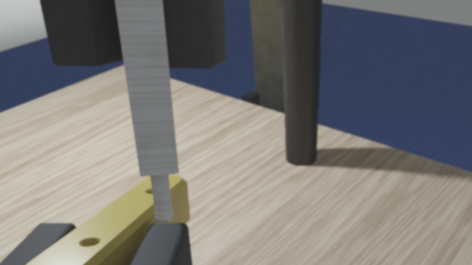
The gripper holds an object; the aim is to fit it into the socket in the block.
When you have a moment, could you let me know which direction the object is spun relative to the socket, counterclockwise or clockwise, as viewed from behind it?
Counterclockwise
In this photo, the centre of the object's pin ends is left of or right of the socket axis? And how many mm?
Right, 12 mm
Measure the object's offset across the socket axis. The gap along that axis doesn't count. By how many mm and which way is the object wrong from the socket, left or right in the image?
12 mm right
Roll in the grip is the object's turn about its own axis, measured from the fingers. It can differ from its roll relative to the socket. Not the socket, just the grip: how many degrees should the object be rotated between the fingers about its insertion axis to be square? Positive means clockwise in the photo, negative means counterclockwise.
20.7°
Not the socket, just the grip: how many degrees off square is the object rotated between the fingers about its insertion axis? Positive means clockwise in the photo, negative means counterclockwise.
-20.7°
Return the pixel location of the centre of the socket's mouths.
[125, 213]
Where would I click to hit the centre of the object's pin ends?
[160, 193]
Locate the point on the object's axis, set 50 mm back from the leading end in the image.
[139, 24]
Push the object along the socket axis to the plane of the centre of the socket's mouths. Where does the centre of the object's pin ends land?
[162, 213]
